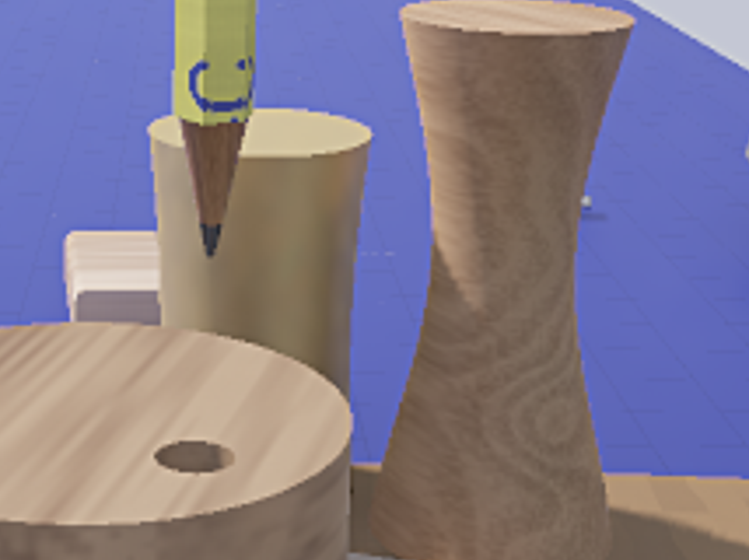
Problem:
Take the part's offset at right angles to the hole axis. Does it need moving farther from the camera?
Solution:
Yes.
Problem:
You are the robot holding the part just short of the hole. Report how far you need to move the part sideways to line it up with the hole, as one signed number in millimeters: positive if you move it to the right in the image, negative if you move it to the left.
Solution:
-1.5 mm
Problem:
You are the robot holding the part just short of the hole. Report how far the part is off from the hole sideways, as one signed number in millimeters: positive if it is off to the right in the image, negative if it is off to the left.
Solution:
+1.5 mm
